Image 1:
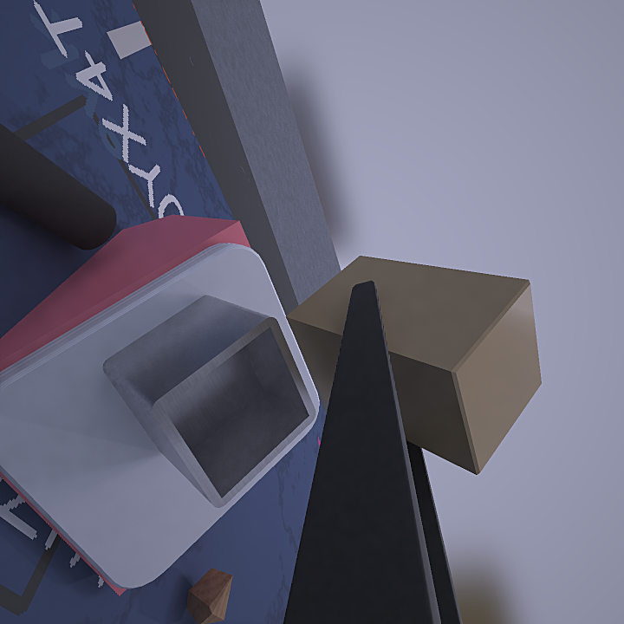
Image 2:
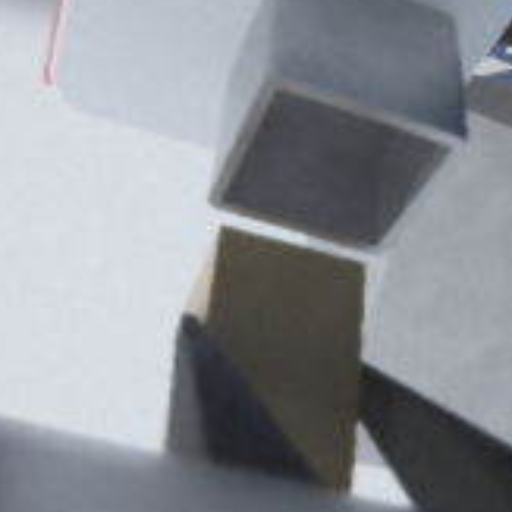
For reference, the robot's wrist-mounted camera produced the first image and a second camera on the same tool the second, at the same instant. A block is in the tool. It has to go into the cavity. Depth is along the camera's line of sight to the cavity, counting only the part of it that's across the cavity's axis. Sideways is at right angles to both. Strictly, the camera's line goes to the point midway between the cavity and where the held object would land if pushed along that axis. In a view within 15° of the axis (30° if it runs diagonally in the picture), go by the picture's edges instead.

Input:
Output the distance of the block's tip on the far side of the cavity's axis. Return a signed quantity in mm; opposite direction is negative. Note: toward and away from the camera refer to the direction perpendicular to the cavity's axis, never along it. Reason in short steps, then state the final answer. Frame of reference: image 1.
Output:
Image 1: leading end at (340, 327), cavity at (245, 412)
Image 2: leading end at (271, 281), cavity at (332, 175)
Let g be the gap along the axis, d the offset away from image 1's camera, and s the offset downward in image 1
s ≈ -28.2 mm
In image 1 it looks 8.6 mm out along the axis: 0.65 g + 0.74 d + 0.15 s = 8.6
In image 2 it looks -10.2 mm across the axis (right is positive): -0.97 d - 0.23 s = -10.2
Solving: g = 0.2 mm, d = 17.2 mm
=> 17.2
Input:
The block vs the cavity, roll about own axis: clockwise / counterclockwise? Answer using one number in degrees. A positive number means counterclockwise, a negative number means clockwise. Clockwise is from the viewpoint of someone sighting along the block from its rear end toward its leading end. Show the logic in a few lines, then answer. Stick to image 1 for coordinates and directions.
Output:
Across its leading end, its midline runs from (305, 358) to (371, 298)
Matched to the cavity, that would run from (304, 357) to (371, 300)
So it's rolled about 2° counterclockwise
=> 2
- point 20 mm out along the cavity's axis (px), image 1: (301, 448)
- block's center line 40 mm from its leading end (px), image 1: (480, 371)
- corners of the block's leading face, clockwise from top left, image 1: (286, 316), (357, 257), (383, 335), (322, 395)
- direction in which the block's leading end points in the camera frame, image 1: [-0.66, -0.19, 0.73]
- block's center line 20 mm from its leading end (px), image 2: (260, 374)
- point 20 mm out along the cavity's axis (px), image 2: (325, 278)
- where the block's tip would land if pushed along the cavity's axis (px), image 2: (271, 280)
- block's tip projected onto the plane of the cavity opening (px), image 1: (339, 327)
